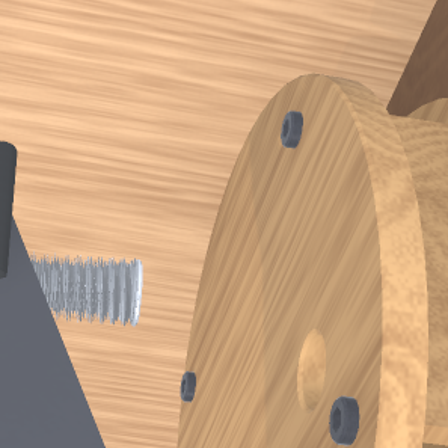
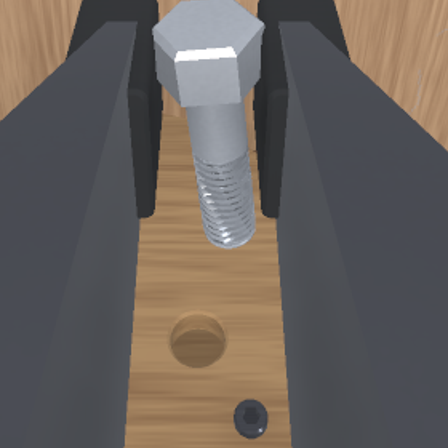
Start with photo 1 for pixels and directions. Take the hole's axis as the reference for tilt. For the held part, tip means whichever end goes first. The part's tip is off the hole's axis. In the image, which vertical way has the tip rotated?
Up
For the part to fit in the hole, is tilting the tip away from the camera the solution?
Yes
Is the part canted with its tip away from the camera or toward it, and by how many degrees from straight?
Tip toward the camera, 5°
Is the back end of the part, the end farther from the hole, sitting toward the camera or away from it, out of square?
Away from it
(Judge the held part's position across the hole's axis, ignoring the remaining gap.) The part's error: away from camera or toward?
Toward the camera.
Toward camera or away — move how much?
1.0 mm away from the camera.
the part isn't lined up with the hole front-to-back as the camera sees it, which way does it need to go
back, away from the camera
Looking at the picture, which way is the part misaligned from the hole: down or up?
Up
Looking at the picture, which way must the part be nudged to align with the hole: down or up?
Down
